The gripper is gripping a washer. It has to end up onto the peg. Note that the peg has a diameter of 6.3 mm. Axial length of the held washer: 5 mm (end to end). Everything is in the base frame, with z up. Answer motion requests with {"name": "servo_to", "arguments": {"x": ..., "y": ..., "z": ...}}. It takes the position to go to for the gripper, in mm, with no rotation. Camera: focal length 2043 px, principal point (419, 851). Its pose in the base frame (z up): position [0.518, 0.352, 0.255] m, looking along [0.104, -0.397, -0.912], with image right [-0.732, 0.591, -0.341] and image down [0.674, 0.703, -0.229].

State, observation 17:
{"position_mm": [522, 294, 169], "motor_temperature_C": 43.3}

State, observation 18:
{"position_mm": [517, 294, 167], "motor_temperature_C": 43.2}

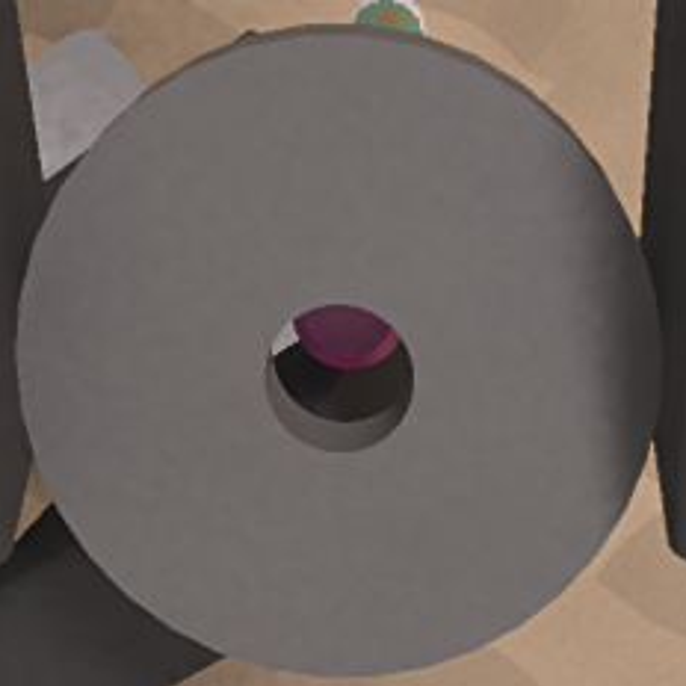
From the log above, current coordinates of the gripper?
[517, 294, 167]

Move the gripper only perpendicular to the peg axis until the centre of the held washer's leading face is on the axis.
{"name": "servo_to", "arguments": {"x": 517, "y": 294, "z": 167}}

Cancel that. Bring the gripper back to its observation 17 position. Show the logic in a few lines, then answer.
Now at [517, 294, 167]
Move by [5, 0, 2]
x: 517 + 5 = 522
y: 294 + 0 = 294
z: 167 + 2 = 169
So: {"name": "servo_to", "arguments": {"x": 522, "y": 294, "z": 169}}
